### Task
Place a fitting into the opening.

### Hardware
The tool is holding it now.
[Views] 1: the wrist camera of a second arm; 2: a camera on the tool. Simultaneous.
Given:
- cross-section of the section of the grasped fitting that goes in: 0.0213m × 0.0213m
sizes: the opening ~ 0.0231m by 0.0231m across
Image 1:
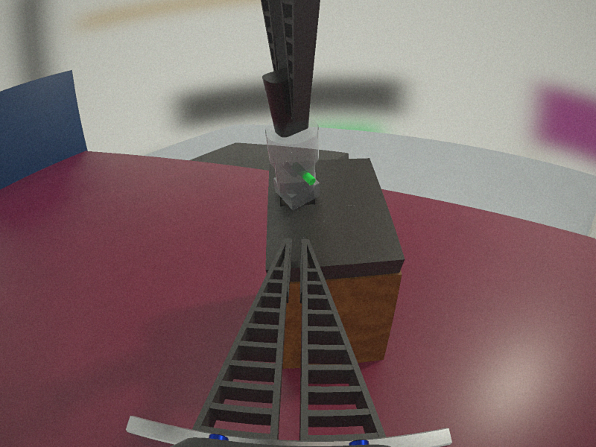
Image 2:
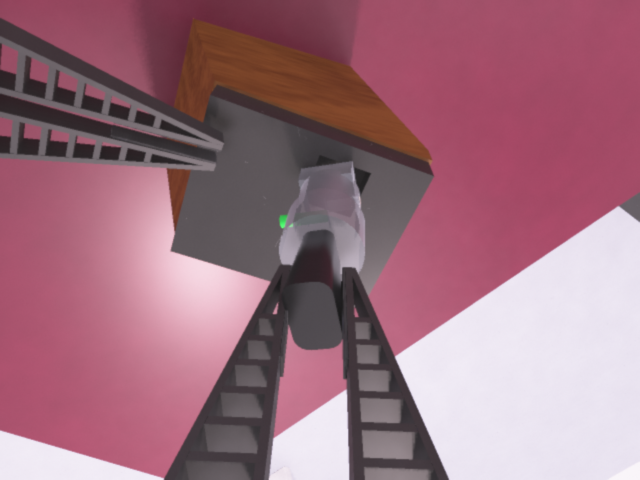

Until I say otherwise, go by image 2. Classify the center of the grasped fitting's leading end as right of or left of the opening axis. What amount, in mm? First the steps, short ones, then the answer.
Leading end at (331, 187), opening at (335, 187)
Gap along the axis ≈ 1.1 mm
Pushed straight in, it lands at (331, 186)
Its miss has a component of 4.4 px left
Scale that way ≈ 2.35 px/mm
Offset = 4.4 / 2.35 = 1.9 mm
Final answer: 1.9 mm left
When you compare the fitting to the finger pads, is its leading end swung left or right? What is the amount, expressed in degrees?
4° right
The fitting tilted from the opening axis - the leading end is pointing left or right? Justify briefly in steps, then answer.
Leading end at (331, 187)
50 mm back along its center line: (322, 249)
If it were straight, that would be at (331, 253)
The difference has a component of 8.9 px left
At about 2.94 px/mm, that's 8.9 / 2.94 = 3.0 mm
Its rear end leans asin(3.0 / 50) = 3° that way, so its leading end points right
Final answer: right
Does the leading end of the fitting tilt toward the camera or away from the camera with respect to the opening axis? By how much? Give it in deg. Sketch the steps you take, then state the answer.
If it were straight, the fitting would be seen about 27° from end-on
It's seen about 25° from end-on
Its rear end leans 27 - 25 = 2° toward the camera, so its leading end points away from the camera
Final answer: 2° away
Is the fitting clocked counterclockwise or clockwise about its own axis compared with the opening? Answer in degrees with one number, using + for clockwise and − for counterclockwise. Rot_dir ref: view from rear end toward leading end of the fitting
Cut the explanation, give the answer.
-31
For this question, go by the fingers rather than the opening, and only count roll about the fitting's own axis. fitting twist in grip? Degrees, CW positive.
-13°
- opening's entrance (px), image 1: (297, 193)
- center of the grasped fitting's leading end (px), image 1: (297, 194)
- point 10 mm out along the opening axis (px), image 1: (296, 182)
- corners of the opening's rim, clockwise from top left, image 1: (279, 183), (312, 181), (315, 204), (279, 206)
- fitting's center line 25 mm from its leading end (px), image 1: (294, 165)
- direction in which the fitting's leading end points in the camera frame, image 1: [0.05, 0.62, 0.78]
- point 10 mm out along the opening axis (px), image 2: (335, 198)
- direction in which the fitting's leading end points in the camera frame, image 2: [0.08, -0.51, 0.85]
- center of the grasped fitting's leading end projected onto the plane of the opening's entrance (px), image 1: (297, 195)
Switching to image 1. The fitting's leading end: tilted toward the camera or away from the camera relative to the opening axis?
away
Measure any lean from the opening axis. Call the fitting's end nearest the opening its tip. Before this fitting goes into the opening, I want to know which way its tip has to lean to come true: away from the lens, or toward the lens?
Toward the lens
